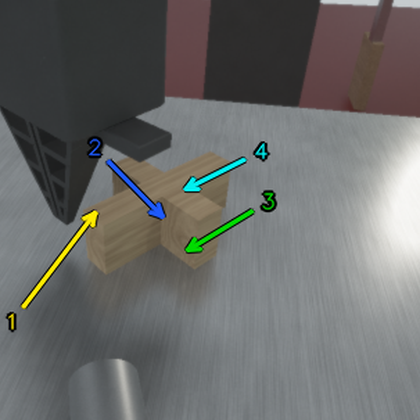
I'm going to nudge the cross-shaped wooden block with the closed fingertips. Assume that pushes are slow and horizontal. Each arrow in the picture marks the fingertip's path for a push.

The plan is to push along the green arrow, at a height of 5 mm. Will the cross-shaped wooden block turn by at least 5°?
Yes.
